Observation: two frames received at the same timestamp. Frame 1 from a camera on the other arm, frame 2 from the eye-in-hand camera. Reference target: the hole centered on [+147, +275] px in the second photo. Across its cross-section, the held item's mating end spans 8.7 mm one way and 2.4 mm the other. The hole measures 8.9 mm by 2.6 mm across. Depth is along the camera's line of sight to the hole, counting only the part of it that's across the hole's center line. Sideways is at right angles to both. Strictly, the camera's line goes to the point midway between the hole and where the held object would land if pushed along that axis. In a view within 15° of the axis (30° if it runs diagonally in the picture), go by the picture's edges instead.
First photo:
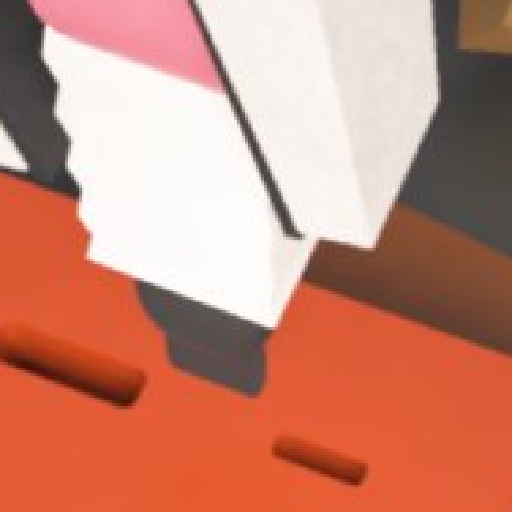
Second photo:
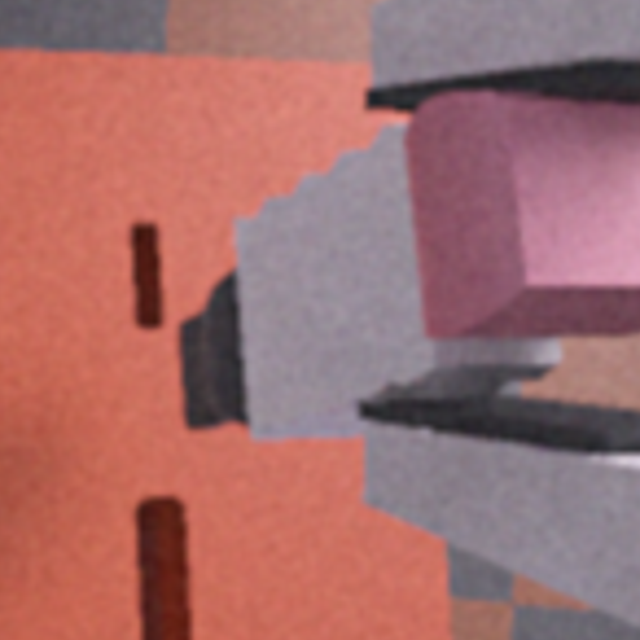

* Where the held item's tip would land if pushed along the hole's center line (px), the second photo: (153, 392)
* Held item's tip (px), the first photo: (217, 372)

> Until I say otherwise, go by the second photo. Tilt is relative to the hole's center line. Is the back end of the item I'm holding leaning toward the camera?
No.

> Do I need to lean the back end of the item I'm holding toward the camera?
Yes.
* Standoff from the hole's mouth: 8.9 mm
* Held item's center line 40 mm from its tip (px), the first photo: (186, 53)
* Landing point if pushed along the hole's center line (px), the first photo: (223, 422)
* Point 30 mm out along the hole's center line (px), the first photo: (319, 267)
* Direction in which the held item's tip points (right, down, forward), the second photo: [-0.23, 0.26, 0.94]
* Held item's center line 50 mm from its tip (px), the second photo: (542, 216)

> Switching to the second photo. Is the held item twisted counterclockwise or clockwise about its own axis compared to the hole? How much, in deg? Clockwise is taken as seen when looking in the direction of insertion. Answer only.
0 degrees
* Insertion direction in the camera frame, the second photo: [-0.21, 0.24, 0.95]
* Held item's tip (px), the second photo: (193, 376)
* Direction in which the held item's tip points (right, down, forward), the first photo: [-0.01, 0.32, 0.95]
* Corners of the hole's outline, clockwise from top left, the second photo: (128, 220), (158, 221), (165, 329), (135, 329)

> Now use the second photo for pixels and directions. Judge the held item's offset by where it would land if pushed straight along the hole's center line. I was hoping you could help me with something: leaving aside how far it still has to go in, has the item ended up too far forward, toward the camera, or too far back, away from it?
forward
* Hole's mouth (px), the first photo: (319, 459)
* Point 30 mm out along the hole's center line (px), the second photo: (298, 189)
